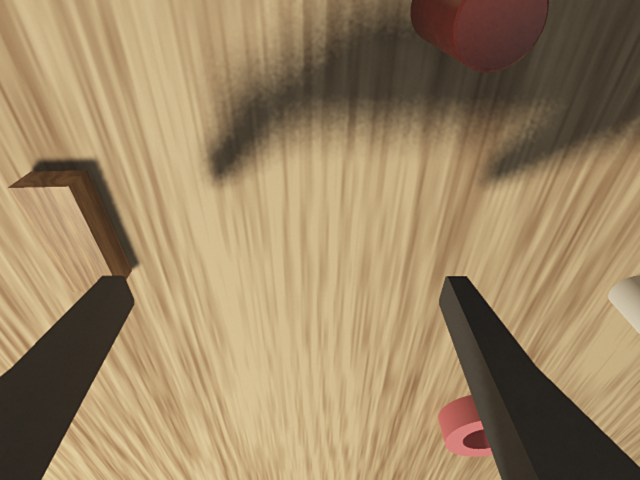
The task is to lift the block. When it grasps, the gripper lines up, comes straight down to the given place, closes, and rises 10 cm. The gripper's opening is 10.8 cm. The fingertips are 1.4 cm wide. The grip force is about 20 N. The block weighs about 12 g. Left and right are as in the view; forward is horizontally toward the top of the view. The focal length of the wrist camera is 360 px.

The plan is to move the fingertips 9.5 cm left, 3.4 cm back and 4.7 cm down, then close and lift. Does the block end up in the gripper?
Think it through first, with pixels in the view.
Open fingertips: (0, 272) and (215, 272)
Their height above the table: 0.5 cm
Way in: clear.
The fingers overlap it by 1.0 cm from their tips.
Width at the pads: 2.4 cm
Once gripped, the pads press on it head-on.
Weight: about 12 g
Center of mass: (78, 235), 2.5 cm horizontally from the middle of where it's gripped
The pads can hold that.
Answer: Yes

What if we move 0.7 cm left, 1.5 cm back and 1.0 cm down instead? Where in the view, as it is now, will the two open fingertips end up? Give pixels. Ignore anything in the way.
(135, 298) and (409, 298)

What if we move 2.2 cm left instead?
(65, 288) and (378, 288)

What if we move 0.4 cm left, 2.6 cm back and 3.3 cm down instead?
(168, 280) and (402, 280)

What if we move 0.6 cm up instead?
(122, 300) and (446, 300)

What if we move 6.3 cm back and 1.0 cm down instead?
(181, 371) and (410, 370)
